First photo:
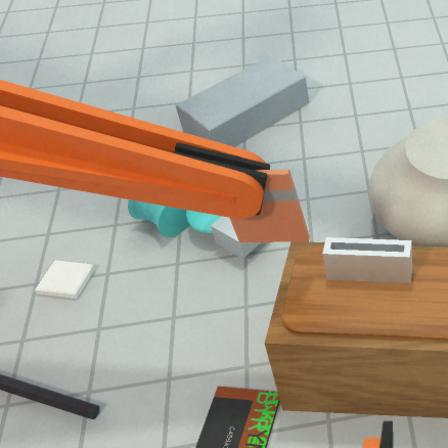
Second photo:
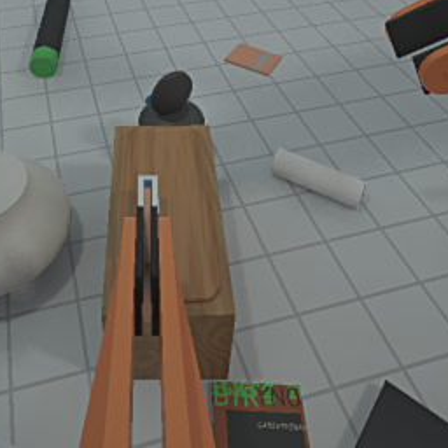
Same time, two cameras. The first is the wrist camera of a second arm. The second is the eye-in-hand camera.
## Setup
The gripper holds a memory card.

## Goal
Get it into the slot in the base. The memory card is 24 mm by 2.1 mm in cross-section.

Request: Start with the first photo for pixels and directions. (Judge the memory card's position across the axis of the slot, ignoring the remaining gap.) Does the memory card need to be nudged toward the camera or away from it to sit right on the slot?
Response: Toward it

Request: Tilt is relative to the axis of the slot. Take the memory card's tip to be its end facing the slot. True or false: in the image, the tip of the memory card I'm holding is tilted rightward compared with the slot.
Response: True

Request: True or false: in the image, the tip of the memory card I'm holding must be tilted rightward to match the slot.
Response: False

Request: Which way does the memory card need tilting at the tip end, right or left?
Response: Left

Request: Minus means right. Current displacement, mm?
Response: 30.2 mm

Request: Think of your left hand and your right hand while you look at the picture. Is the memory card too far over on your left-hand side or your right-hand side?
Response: It's too far over on the left-hand side.

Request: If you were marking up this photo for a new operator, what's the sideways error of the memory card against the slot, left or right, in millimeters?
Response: Left, 30.2 mm
